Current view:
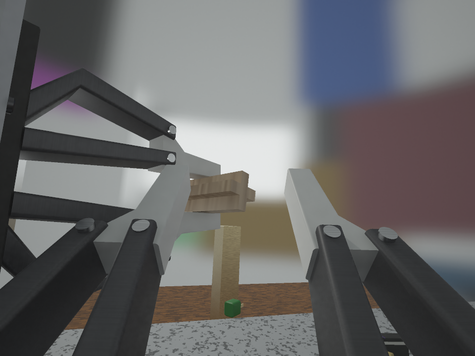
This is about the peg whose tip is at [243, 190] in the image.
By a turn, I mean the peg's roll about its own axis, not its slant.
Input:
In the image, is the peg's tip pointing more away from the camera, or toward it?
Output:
Toward

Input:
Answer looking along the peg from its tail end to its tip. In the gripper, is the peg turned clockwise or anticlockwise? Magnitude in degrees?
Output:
11° anticlockwise
